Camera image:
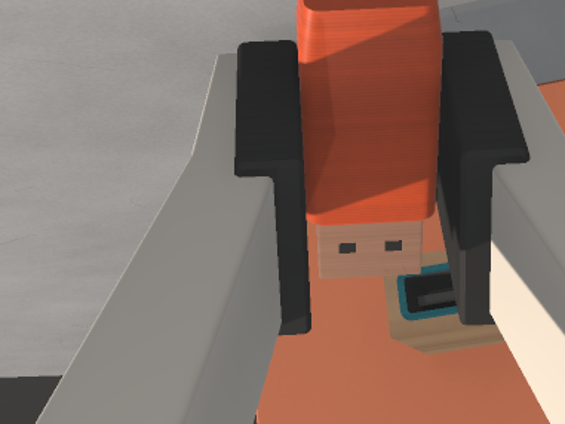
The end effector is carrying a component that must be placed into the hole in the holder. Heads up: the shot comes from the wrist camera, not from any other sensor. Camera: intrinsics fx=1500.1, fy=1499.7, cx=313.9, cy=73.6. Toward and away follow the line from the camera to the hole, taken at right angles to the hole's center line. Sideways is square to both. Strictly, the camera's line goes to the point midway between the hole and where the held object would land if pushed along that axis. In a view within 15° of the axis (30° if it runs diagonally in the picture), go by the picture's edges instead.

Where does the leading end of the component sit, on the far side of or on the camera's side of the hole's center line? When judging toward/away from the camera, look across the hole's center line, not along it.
Far side
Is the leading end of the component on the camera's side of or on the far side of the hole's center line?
Far side
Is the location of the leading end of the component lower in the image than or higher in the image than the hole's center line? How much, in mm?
3 mm lower
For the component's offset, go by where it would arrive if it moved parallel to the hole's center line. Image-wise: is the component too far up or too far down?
Too far down
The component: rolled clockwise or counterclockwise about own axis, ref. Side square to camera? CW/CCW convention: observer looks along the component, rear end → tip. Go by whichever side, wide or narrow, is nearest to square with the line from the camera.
Counterclockwise
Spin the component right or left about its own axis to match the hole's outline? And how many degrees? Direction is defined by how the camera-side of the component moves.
1° left
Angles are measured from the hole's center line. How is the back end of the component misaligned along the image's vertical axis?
Tilted up
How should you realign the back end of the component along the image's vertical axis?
Tilt it down
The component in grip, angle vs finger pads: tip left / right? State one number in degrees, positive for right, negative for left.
0
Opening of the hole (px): (450, 288)
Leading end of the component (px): (369, 262)
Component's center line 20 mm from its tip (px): (368, 147)
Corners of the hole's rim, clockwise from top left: (403, 277), (493, 262), (498, 299), (408, 313)
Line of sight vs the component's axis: 38°
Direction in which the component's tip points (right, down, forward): [0.03, 0.71, 0.70]
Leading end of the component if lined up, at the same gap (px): (395, 253)
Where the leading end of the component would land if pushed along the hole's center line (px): (426, 296)
